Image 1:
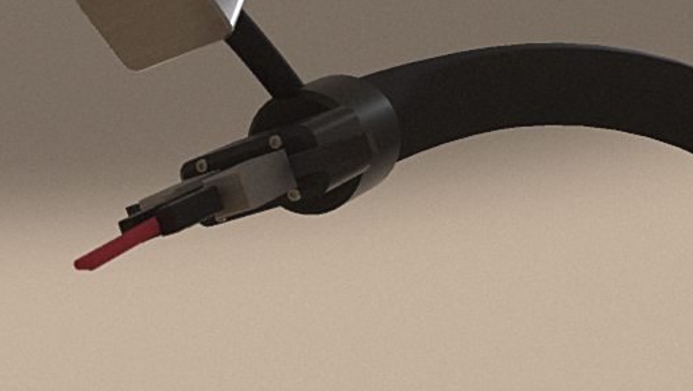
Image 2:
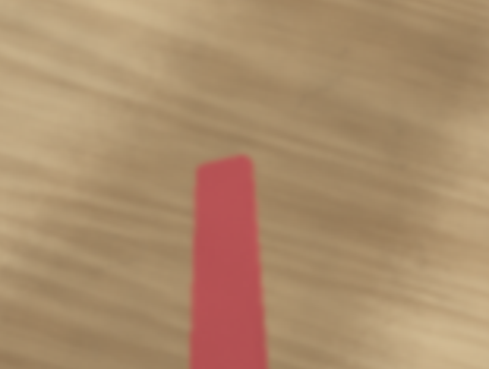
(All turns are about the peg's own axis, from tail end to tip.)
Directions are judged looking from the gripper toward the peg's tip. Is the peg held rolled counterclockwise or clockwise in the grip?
counterclockwise
